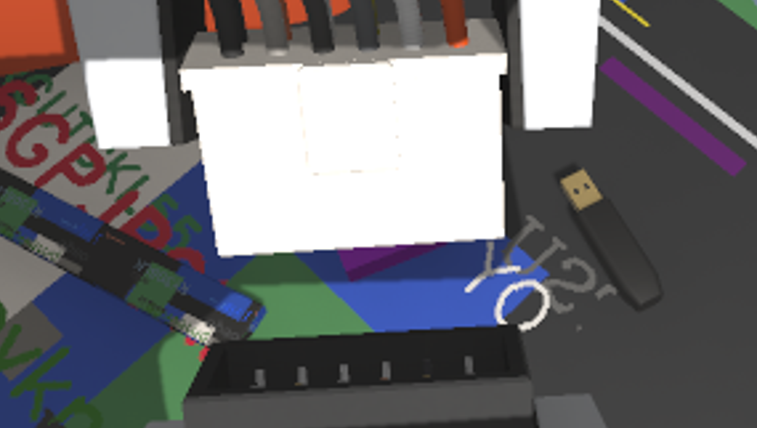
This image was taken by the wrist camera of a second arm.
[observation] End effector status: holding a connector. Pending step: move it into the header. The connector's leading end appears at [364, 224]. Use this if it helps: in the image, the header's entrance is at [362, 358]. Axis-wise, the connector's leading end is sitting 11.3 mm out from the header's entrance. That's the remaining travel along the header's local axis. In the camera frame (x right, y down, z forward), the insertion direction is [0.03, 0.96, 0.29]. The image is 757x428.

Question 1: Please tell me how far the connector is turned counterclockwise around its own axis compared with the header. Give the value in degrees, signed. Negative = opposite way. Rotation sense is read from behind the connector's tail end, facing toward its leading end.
+1
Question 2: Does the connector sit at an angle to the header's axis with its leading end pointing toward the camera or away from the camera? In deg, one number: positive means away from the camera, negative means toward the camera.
+11
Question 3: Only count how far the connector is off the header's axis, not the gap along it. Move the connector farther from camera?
No
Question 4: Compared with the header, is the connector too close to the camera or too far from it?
Too far
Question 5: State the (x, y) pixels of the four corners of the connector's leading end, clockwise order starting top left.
[231, 209], [494, 193], [504, 239], [218, 258]
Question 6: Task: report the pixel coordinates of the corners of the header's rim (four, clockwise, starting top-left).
[225, 346], [502, 329], [510, 371], [205, 390]
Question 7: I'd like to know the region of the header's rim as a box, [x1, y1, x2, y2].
[205, 329, 510, 390]
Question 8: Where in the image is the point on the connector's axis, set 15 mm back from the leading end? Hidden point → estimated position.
[351, 86]
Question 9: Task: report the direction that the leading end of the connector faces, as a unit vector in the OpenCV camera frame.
[0.01, 0.88, 0.47]
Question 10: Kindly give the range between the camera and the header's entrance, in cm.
11.6 cm
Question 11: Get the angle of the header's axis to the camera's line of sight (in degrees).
68 degrees
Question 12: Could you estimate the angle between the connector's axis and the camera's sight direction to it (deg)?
64 degrees
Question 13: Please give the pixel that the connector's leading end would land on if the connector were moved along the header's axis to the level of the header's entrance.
[371, 326]
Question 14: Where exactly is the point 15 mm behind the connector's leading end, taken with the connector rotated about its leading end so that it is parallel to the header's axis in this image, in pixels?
[353, 79]
